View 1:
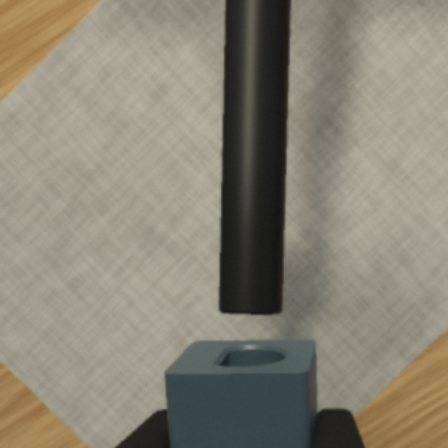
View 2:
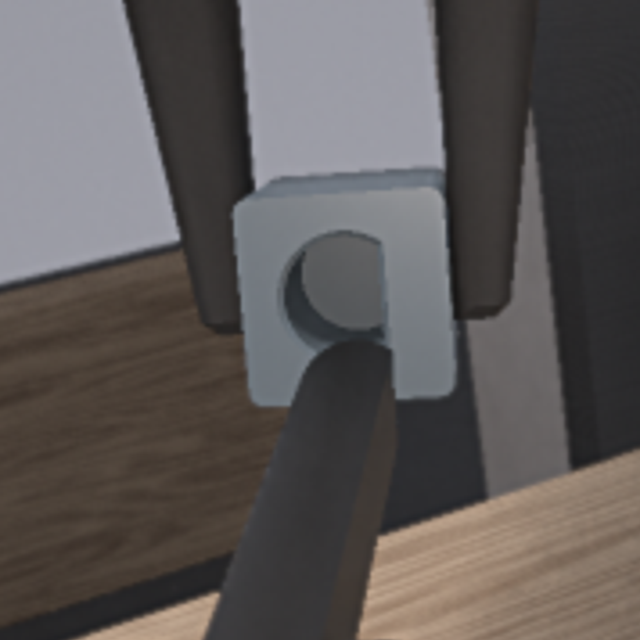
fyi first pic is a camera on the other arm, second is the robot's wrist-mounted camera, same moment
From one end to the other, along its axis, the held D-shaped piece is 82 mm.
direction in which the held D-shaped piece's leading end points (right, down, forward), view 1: [-0.03, 1.00, 0.06]
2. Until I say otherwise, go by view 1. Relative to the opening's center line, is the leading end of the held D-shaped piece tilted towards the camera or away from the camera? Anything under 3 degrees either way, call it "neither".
towards
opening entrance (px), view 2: (345, 299)
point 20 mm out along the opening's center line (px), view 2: (331, 327)
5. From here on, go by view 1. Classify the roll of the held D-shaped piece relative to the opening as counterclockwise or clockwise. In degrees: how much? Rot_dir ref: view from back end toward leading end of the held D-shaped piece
clockwise, 2 degrees
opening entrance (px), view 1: (245, 355)
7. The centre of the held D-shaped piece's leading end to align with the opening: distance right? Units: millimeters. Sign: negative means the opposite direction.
-0.4
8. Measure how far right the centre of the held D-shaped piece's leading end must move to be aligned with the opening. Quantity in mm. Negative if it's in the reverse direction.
-0.4
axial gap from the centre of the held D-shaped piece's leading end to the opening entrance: 5.6 mm
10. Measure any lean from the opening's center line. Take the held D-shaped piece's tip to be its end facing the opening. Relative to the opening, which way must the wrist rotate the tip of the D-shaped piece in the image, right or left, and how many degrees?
Right, 4 degrees
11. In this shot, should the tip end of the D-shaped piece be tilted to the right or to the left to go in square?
It should be tilted to the right.
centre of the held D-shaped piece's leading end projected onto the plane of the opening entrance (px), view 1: (247, 341)
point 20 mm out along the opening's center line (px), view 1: (240, 241)
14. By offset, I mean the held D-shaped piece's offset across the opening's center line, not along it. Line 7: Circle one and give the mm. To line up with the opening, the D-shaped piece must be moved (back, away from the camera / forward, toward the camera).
Forward, toward the camera, 10.3 mm
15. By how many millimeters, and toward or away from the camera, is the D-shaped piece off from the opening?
10.3 mm away from the camera.
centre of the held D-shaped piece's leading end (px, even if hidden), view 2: (360, 397)
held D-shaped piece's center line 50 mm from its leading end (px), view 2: (303, 602)
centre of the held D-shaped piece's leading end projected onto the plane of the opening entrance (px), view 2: (363, 387)
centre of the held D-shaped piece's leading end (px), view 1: (245, 313)
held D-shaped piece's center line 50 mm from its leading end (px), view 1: (252, 41)
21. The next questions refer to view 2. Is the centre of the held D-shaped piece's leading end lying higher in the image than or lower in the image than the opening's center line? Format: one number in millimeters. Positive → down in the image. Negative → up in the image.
10.1
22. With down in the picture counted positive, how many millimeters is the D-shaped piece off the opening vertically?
10.1 mm
